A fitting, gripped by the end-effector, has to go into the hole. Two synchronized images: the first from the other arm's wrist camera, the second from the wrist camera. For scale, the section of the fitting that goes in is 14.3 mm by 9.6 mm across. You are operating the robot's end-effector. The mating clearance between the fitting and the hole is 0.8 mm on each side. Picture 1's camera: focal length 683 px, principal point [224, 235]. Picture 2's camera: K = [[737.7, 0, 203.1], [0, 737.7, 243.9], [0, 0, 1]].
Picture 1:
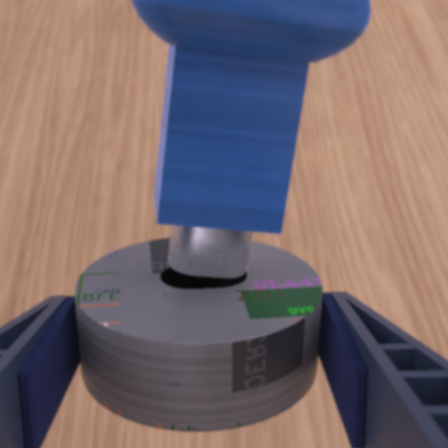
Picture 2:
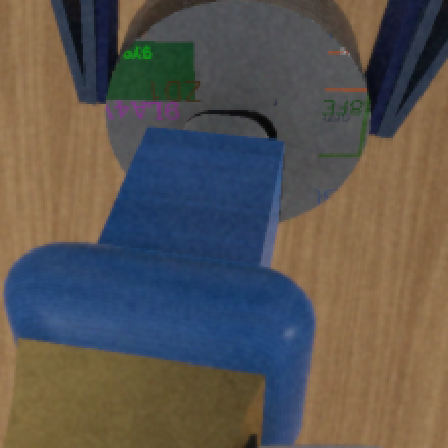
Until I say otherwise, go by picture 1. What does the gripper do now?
Tilt the fitting's tail end 7.1° left and 3.1° closer to the camera, pivoting on its tip. Shift the fitting 0.7 mm left and 1.4 mm farther from the camera. Then guide it straight in.
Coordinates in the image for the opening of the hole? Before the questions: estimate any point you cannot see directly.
[203, 275]
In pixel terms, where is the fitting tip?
[207, 267]
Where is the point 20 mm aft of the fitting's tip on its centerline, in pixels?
[222, 157]
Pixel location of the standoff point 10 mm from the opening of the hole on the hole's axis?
[203, 223]
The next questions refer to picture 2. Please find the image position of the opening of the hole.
[229, 138]
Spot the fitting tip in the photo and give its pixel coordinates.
[226, 138]
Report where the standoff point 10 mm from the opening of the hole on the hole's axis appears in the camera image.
[227, 174]
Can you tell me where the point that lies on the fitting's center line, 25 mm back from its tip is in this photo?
[195, 242]
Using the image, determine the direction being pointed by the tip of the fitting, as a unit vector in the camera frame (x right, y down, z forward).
[0.19, -0.68, 0.71]
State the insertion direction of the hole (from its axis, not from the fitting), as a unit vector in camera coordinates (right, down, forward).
[0.07, -0.66, 0.75]
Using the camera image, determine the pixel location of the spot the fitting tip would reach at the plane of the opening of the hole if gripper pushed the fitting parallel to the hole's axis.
[226, 131]
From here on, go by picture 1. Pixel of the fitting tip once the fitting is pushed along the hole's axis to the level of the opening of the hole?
[207, 278]
